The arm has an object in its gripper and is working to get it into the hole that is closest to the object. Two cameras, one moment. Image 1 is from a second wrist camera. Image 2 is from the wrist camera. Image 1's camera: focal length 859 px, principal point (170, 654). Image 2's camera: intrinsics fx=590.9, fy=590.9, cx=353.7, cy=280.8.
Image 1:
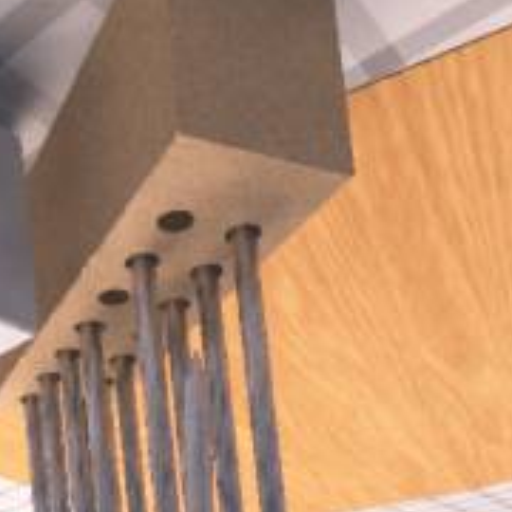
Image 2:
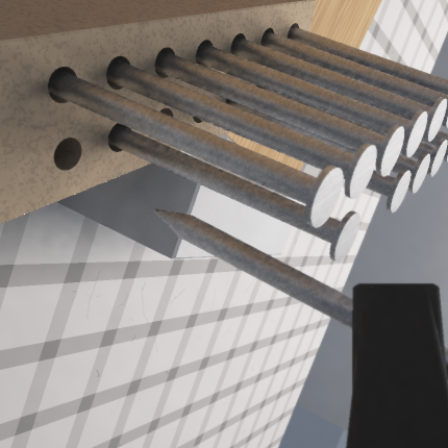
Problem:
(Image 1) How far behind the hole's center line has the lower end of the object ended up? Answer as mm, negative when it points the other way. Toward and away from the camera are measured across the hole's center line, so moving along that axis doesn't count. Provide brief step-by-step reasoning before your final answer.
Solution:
Image 1: tip at (195, 350), hole at (175, 221)
Image 2: tip at (155, 210), hole at (68, 154)
Let g be the gap along the axis, d the offset away from image 1's camera, and s the offset to the right in image 1
s ≈ 1.0 mm
In image 1 it looks 17.0 mm out along the axis: 0.86 g + 0.51 d = 17.0
In image 2 it looks 2.2 mm across the axis (down is positive): -0.92 d - 0.4 s = 2.2
Solving: g = 21.4 mm, d = -2.8 mm
=> -2.8

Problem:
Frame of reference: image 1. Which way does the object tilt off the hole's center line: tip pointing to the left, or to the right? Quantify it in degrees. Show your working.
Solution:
Tip at (195, 350)
20 mm back along its center line: (199, 485)
If it were straight, that would be at (209, 484)
The difference has a component of 10.2 px to the left
At about 6.95 px/mm, that's 10.2 / 6.95 = 1.5 mm
Its rear end leans asin(1.5 / 20) = 4° that way, so its tip points to the right
=> 4 deg right
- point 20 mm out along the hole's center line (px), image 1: (188, 349)
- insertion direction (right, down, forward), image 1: [-0.10, -0.99, 0.07]
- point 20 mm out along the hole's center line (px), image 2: (160, 197)
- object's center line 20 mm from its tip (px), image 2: (261, 266)
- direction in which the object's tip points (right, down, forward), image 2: [-0.87, -0.45, 0.19]
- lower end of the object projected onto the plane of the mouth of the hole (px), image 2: (53, 162)
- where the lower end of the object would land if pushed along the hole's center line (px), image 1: (181, 209)
